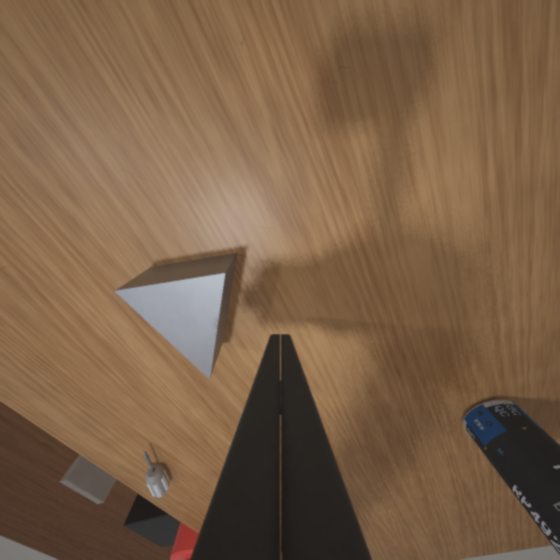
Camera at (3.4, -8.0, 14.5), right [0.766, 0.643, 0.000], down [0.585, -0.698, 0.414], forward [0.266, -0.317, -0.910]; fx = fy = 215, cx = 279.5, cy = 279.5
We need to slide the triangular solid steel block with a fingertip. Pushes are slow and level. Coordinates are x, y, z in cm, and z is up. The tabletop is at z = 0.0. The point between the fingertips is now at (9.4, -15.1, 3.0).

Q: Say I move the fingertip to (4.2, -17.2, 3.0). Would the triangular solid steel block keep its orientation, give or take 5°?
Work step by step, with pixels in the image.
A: The push goes from (280, 335) to (195, 313).
In the image, it goes mostly left.
The center of mass is at (195, 303). Projected to the push's height, it's at (189, 313).
The push's line passes through the center of mass.
Pushing left, through the center of mass, slides it with almost no turn.
Answer: Yes.
